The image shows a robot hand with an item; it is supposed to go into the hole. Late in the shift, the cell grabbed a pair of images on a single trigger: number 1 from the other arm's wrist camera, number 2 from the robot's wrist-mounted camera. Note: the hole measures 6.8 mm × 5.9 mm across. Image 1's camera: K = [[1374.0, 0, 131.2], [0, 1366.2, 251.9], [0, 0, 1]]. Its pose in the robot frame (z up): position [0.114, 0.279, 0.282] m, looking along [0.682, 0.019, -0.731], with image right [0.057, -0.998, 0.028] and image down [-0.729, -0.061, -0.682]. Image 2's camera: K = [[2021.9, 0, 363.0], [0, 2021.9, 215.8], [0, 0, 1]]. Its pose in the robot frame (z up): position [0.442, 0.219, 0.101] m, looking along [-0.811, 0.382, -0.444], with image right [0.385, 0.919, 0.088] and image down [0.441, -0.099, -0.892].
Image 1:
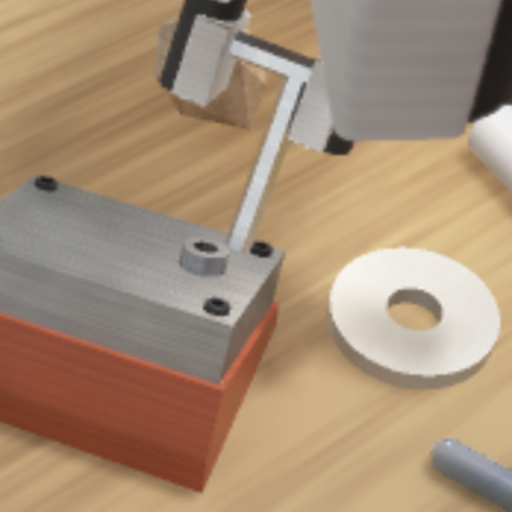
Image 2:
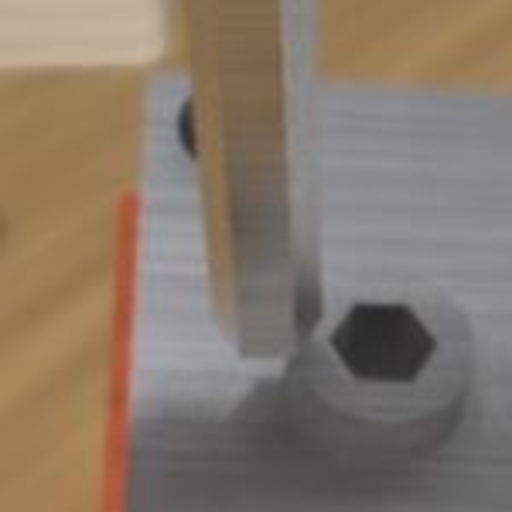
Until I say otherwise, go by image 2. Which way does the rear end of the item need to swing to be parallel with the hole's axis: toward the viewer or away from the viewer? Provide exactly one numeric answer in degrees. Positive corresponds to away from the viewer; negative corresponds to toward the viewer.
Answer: 1.1
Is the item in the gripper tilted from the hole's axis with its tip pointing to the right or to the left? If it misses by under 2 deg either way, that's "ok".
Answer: right
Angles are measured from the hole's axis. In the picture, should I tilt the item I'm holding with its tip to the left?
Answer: Yes
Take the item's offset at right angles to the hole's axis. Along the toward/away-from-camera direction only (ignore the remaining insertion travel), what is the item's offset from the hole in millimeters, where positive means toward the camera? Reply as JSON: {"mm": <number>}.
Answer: {"mm": 1.5}
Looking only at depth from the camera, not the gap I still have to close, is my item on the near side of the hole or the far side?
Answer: It's on the near side.
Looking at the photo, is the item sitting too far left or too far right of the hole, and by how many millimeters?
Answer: Too far left, 7.1 mm
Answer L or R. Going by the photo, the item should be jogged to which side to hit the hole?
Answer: R
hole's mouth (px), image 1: (206,247)
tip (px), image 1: (236,248)
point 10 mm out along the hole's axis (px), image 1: (214,210)
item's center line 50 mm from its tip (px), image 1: (305,59)
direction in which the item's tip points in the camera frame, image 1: [-0.28, 0.86, 0.43]
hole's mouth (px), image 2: (383,342)
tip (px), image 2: (268,322)
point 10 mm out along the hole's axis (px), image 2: (403,241)
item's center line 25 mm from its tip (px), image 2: (250,33)
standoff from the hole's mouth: 2.0 mm
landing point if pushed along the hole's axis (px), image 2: (265,342)
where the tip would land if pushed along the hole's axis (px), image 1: (234,255)
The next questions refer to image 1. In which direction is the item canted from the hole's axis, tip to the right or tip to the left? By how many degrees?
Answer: left, 6.1 deg
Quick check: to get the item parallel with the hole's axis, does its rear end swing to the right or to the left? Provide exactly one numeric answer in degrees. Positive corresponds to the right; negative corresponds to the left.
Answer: -6.1
